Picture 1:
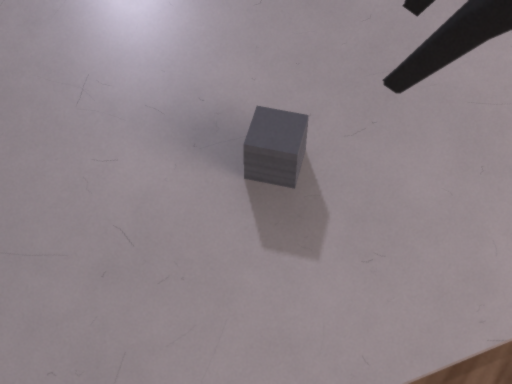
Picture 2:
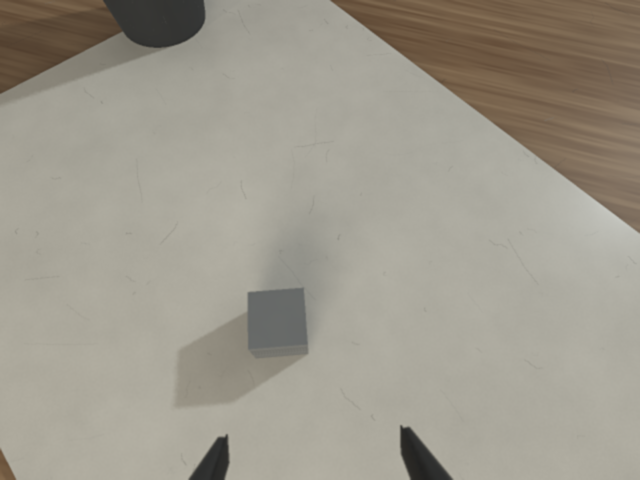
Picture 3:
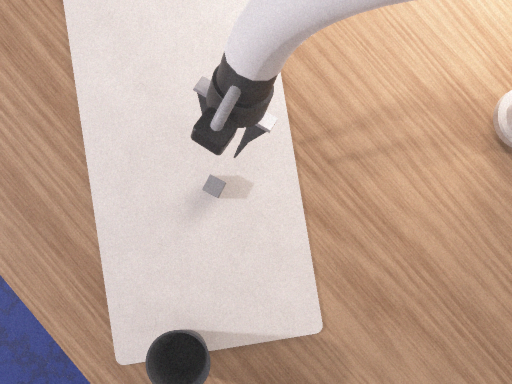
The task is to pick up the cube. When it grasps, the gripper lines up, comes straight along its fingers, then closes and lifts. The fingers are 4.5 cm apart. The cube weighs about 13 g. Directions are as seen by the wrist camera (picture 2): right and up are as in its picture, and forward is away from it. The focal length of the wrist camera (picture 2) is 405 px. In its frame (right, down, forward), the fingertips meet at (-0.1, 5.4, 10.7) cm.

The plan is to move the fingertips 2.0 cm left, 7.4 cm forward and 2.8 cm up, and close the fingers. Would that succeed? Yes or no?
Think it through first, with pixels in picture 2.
Open fingertips: (220, 298) and (321, 294)
Their height above the table: 1.7 cm
Way in: clear.
The fingers overlap it by 1.1 cm from their tips.
Width at the pads: 2.4 cm
Once gripped, the pads press on it head-on.
Weight: about 13 g
Center of mass: (279, 324)
The pads can hold that.
Answer: Yes
